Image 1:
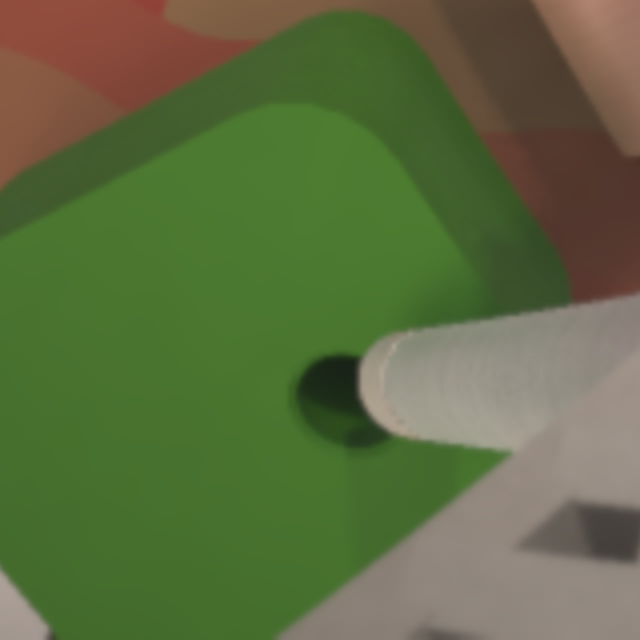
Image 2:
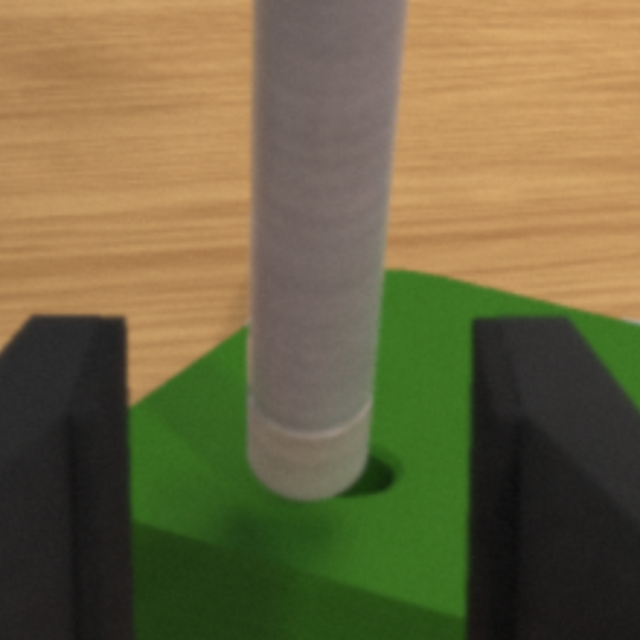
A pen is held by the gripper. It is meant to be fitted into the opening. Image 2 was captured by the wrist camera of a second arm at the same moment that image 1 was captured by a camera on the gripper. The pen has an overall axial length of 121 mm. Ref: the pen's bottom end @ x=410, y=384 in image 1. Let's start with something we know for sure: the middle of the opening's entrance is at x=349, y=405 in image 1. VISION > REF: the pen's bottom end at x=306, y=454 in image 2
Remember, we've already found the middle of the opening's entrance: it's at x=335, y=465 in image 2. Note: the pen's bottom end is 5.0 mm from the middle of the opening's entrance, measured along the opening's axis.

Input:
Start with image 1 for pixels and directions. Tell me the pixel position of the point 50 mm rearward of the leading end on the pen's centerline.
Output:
x=582, y=382
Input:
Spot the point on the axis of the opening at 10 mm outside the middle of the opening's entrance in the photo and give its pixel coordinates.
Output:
x=339, y=451
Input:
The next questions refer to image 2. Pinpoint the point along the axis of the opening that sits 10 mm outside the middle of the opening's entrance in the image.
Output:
x=343, y=367
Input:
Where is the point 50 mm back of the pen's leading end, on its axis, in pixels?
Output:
x=326, y=83
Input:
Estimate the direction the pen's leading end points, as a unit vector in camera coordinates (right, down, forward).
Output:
[-0.03, 0.52, 0.86]
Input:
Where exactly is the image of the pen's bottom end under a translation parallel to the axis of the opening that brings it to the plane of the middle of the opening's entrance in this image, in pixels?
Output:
x=303, y=504
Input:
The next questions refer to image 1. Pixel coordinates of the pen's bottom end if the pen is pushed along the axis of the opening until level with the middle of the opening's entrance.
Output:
x=413, y=363
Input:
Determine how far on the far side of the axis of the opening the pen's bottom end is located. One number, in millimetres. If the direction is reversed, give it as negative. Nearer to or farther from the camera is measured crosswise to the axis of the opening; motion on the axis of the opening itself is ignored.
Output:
-7
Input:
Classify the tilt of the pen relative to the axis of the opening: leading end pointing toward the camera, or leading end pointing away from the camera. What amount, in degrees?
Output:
away, 30°
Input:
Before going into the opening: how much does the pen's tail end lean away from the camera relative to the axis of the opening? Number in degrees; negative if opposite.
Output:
-30
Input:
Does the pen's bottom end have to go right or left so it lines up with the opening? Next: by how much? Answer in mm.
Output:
left, 6 mm
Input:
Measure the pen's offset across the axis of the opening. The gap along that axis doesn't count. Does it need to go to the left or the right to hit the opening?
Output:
left
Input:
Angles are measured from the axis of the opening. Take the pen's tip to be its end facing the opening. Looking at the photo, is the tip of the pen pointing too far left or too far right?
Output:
It's pointing too far left.
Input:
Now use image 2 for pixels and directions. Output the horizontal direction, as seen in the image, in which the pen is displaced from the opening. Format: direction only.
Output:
left
